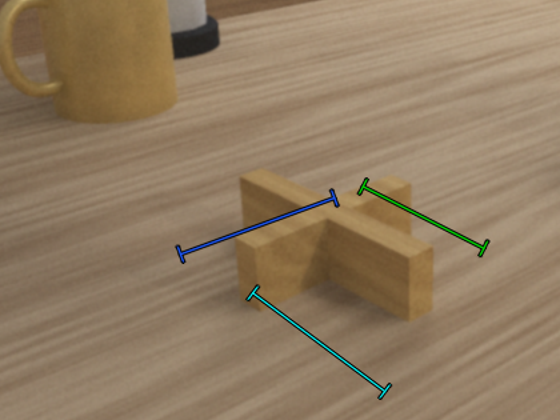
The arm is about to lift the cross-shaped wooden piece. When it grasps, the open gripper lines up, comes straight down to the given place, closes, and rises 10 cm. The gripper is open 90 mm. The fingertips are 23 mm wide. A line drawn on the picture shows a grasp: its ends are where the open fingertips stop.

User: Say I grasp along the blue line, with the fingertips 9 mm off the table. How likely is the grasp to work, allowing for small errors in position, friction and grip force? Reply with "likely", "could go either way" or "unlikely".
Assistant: likely
